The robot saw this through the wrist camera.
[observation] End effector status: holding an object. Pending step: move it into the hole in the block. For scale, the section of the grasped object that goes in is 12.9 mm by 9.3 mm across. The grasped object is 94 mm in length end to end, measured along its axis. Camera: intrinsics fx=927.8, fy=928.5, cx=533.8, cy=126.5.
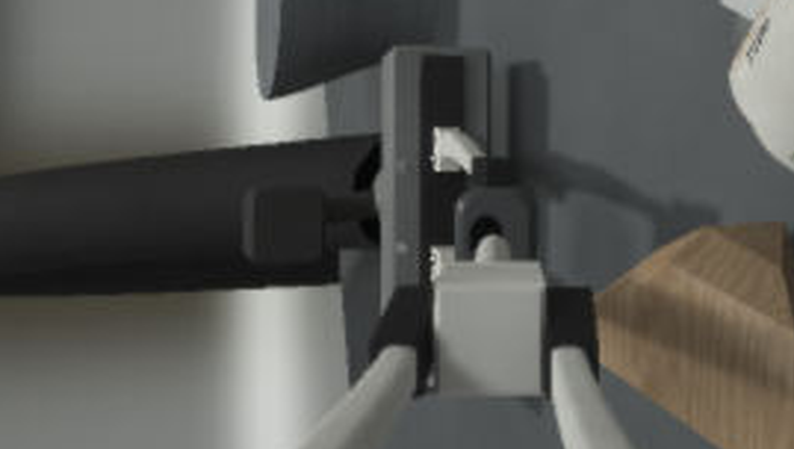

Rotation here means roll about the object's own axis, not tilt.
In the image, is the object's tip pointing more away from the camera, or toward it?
away
